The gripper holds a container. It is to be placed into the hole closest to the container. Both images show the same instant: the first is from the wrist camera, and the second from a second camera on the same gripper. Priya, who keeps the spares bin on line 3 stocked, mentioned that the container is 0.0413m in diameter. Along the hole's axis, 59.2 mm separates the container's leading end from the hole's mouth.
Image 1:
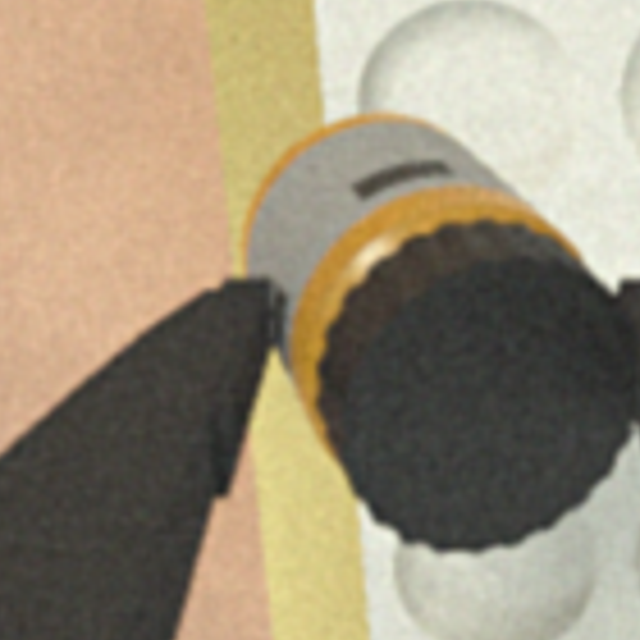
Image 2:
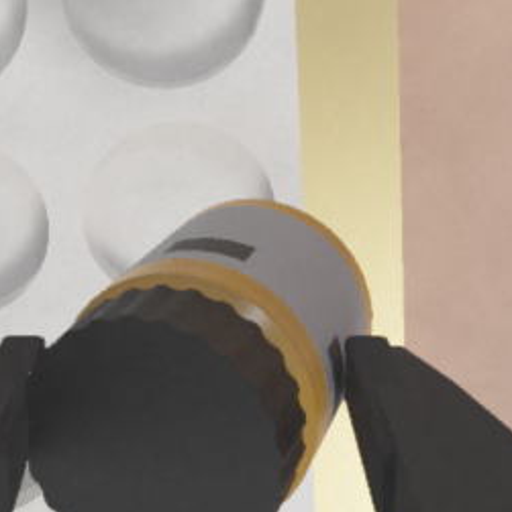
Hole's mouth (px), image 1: (468, 108)
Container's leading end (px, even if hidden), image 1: (367, 233)
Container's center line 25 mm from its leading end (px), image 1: (417, 299)
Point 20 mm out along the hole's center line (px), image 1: (470, 139)
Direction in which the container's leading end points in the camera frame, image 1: [-0.34, -0.23, 0.91]
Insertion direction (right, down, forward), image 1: [0.00, -0.23, 0.97]
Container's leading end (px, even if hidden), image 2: (263, 303)
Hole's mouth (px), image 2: (178, 215)
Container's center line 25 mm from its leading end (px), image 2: (219, 358)
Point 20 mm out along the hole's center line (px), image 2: (176, 244)
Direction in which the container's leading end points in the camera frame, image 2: [0.34, -0.21, 0.92]
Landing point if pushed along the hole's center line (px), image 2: (250, 205)
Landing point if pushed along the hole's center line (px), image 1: (386, 120)
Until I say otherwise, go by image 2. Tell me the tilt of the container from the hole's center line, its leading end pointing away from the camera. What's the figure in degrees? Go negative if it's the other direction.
+1
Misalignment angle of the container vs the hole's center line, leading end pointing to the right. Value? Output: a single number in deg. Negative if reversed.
+20
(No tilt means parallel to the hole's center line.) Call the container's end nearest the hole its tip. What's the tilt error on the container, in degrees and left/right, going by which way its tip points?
20° right
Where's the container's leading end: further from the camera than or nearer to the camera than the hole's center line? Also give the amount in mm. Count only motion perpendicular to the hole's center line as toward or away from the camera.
Nearer, 2.0 mm
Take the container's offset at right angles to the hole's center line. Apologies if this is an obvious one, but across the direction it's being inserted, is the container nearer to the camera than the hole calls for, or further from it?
nearer
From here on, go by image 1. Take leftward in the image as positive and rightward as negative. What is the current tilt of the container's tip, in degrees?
20°
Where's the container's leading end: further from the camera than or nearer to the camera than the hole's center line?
Further
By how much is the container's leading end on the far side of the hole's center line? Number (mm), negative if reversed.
+3.7
